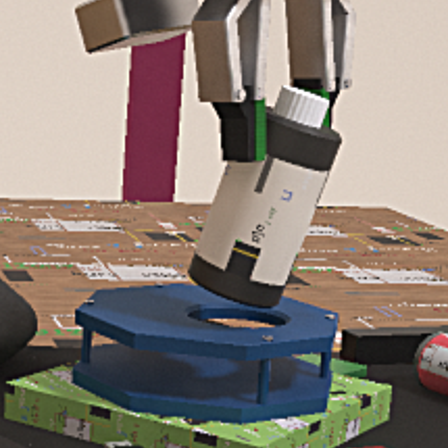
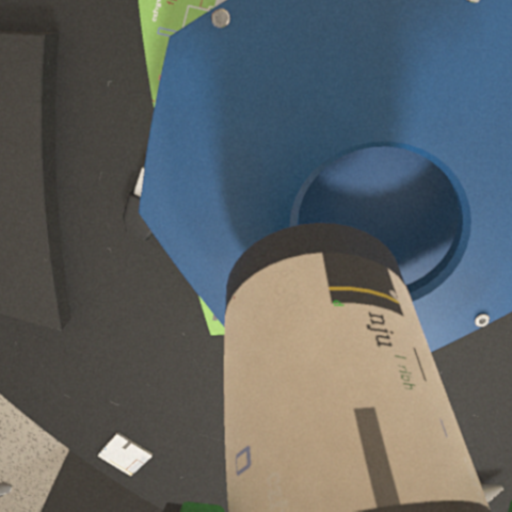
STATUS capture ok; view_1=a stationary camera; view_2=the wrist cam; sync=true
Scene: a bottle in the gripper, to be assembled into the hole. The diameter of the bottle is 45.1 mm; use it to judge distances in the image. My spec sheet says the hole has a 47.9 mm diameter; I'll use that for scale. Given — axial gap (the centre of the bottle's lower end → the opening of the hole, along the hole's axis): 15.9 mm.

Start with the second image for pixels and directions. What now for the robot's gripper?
Swing the bottle's rear end 7 degrees left and 14 degrees closer to the camera, pivoting on its leading end. Move the bottle 19.4 mm right and 7.8 mm closer to the camera. Then guide it straight in.
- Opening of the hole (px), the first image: (237, 315)
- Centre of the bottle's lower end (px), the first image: (231, 290)
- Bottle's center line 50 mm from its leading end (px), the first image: (269, 190)
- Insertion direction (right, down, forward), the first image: [-0.05, 0.97, 0.26]
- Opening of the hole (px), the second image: (381, 231)
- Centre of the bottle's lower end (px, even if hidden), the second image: (313, 288)
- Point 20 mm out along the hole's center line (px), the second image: (389, 264)
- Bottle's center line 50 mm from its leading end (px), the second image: (346, 465)
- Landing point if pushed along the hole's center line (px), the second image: (315, 260)
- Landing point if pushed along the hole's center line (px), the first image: (229, 323)
